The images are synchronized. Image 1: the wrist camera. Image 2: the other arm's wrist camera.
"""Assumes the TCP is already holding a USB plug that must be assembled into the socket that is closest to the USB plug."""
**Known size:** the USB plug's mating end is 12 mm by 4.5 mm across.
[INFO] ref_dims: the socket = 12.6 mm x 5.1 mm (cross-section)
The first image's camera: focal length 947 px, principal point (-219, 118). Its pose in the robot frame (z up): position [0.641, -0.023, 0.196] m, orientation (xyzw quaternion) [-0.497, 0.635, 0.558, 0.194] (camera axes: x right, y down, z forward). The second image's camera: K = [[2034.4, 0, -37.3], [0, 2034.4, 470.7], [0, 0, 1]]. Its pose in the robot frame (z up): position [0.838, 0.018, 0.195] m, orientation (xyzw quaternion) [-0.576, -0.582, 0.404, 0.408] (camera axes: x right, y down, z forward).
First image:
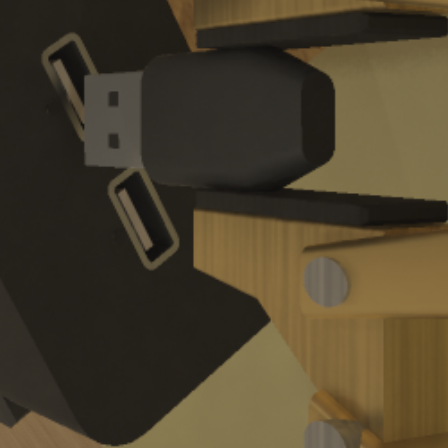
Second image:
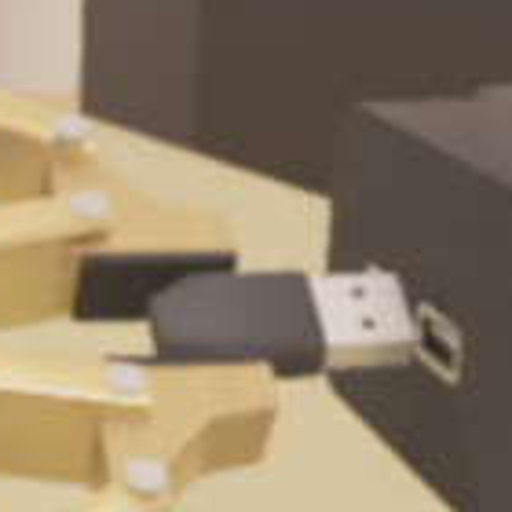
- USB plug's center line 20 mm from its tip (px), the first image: (217, 119)

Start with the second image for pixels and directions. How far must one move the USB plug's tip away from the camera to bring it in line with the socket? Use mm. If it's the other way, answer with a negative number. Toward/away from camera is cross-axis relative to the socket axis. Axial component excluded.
-2.9

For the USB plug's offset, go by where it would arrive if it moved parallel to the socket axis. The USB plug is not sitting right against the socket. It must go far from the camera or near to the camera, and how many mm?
Near to the camera, by 2.9 mm.
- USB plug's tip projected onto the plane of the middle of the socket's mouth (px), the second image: (429, 316)
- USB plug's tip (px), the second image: (402, 317)

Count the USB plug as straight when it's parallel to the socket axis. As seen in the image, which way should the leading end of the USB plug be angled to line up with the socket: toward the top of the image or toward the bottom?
bottom

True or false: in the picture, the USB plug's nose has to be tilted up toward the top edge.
False
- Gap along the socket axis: 3.6 mm
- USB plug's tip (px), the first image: (96, 120)

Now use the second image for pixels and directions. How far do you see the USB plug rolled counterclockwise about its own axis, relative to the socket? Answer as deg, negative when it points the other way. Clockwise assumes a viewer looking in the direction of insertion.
-31.1

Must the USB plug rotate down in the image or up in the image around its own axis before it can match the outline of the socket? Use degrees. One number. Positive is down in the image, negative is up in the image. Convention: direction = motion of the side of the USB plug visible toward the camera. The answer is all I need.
-31.1
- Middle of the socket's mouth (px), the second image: (437, 342)
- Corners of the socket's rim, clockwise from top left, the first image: (46, 57), (73, 38), (112, 117), (86, 136)
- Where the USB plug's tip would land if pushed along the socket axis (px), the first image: (79, 120)

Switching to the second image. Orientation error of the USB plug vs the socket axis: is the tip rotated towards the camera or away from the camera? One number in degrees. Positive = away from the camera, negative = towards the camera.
-1.4

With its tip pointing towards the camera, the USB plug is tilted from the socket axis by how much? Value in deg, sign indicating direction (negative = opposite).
1.4
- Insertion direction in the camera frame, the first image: [-0.35, 0.00, 0.94]
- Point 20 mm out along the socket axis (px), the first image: (189, 82)
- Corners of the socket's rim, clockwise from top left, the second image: (422, 310), (457, 337), (453, 376), (419, 348)
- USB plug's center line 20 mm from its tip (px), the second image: (251, 326)
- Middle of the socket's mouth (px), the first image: (79, 87)

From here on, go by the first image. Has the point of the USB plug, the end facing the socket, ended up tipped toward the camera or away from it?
Toward the camera
